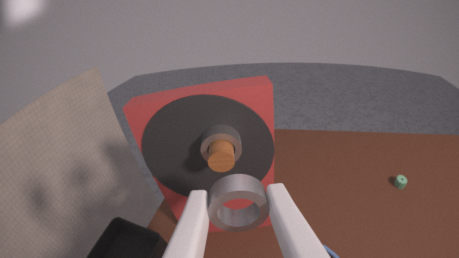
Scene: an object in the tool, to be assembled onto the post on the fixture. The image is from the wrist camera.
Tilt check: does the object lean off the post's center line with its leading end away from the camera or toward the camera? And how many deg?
9° away

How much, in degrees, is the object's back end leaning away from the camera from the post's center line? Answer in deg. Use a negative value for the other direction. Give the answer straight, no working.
-9

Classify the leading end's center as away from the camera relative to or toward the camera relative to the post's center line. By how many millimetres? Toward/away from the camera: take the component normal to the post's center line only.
5.6 mm toward

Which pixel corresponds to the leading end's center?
(237, 196)

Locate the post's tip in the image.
(221, 162)

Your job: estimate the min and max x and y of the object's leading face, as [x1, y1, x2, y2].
[209, 173, 265, 214]

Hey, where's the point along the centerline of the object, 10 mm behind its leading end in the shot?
(238, 208)

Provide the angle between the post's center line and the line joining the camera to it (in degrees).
41

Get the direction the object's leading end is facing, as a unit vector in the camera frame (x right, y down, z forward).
[-0.02, -0.39, 0.92]

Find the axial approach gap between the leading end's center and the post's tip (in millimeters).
37.0

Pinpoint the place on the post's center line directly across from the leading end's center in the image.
(221, 202)

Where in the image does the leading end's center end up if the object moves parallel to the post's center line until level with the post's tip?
(234, 156)
